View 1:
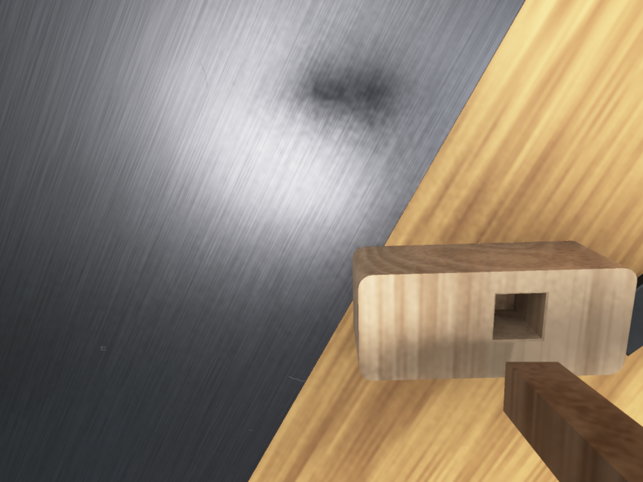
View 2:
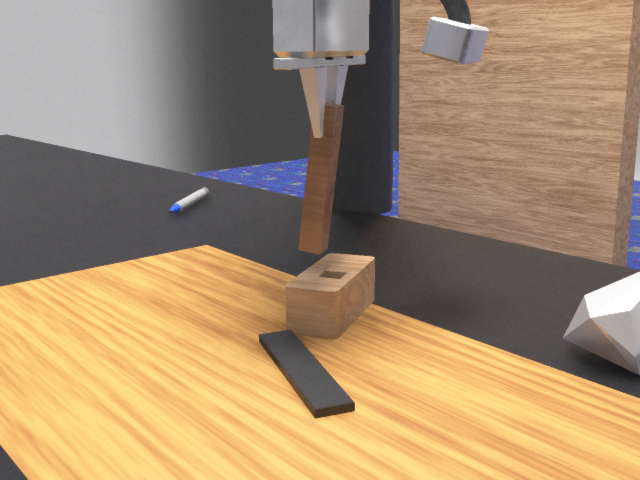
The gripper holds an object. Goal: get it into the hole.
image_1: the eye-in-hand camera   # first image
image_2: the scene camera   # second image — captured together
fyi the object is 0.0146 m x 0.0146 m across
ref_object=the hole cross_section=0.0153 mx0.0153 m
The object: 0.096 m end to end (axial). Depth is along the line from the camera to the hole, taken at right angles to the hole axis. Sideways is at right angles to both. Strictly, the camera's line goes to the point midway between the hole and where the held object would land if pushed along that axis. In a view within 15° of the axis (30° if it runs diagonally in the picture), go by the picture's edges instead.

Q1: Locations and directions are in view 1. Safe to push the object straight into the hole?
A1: Not yet. Swing the object's back end 6° left and 6° away from the camera, pivoting on its tip. Move the object 10.5 mm right and 9.7 mm towards the camera. Then push it straight in.
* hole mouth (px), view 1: (519, 317)
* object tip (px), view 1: (530, 386)
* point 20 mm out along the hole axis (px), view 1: (549, 349)
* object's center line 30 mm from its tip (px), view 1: (590, 445)
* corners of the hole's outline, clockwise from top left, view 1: (496, 294), (547, 293), (542, 339), (493, 340)
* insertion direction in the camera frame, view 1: [0.01, -0.26, 0.96]
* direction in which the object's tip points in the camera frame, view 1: [0.00, -0.13, 0.99]
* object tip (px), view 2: (313, 249)
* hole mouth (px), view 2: (332, 274)
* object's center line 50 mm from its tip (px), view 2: (321, 175)
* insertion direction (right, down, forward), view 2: [0.02, 0.97, 0.24]
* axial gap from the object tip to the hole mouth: 15.3 mm
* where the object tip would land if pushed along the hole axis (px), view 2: (313, 271)
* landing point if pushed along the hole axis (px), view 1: (509, 359)
